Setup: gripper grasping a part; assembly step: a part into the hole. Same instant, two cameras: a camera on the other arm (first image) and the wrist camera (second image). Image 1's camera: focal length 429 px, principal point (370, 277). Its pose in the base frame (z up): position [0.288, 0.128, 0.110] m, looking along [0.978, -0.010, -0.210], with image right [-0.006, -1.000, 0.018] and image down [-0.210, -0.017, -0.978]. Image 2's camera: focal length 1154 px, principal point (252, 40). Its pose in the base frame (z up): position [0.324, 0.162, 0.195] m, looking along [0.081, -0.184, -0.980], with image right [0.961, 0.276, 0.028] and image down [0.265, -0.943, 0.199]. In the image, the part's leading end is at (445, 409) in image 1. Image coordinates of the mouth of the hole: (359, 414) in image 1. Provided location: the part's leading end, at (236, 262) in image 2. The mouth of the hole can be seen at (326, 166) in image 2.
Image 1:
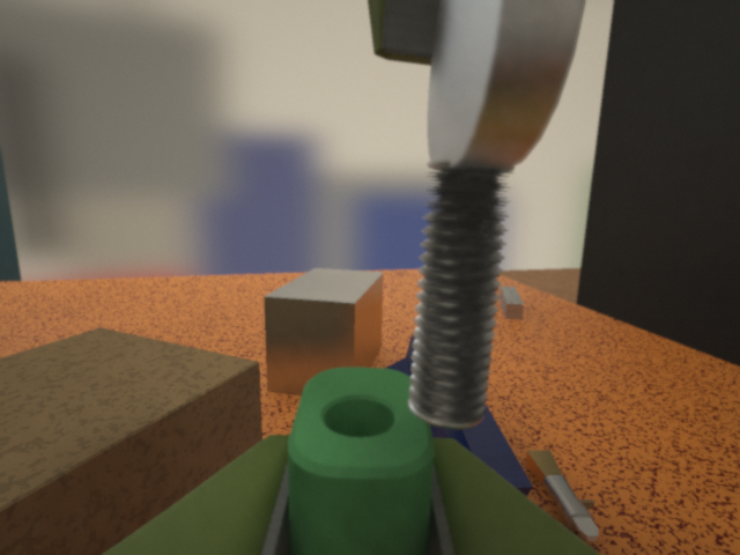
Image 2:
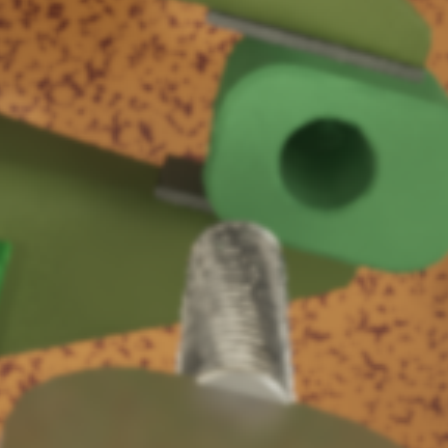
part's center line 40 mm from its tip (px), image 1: (479, 74)
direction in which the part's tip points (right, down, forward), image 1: [-0.05, 0.97, 0.22]
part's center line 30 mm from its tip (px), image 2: (233, 421)
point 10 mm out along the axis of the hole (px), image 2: (333, 197)
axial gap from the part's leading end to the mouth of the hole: 5.0 mm
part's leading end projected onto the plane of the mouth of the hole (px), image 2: (237, 244)
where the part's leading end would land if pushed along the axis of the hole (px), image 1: (443, 443)

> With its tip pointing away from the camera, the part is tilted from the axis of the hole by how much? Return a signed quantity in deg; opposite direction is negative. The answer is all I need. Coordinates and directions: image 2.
-2

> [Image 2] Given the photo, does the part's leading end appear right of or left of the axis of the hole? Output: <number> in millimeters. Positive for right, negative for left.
-10.2

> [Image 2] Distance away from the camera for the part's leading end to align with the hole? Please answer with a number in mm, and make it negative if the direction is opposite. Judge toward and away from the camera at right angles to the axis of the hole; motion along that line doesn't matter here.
-8.1

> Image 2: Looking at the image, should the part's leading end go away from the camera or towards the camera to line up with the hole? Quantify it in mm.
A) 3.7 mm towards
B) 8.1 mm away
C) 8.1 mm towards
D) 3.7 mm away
C
